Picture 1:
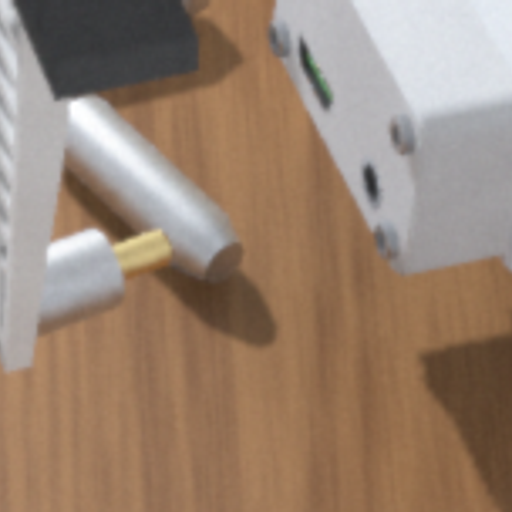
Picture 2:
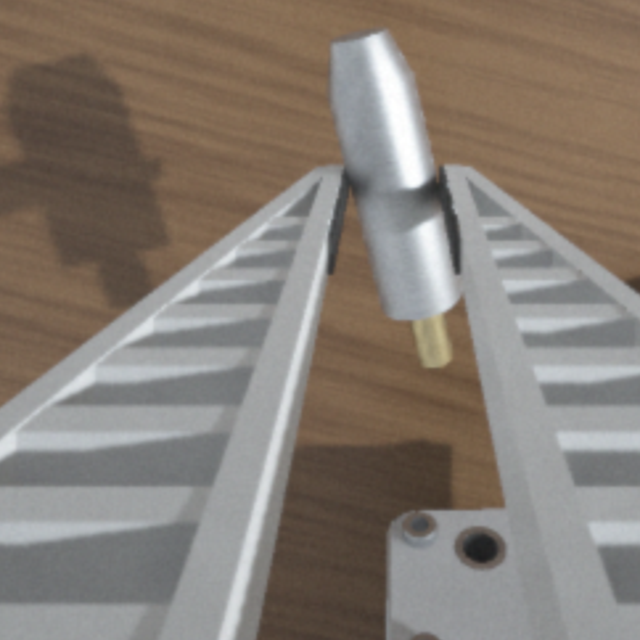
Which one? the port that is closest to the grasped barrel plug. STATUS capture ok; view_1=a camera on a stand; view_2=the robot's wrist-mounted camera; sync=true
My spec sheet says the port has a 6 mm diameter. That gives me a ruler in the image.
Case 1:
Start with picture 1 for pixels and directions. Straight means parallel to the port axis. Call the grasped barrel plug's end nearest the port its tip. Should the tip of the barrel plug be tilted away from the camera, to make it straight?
No

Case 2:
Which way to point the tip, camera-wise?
Toward the camera.

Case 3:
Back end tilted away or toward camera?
toward

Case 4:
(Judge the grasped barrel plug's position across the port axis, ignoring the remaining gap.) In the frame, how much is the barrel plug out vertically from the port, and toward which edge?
3.0 mm, toward the bottom edge

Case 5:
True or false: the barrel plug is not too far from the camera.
True

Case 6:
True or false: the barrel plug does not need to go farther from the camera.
False

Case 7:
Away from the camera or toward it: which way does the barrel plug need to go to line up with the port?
away

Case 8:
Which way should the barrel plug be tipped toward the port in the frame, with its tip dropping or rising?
dropping
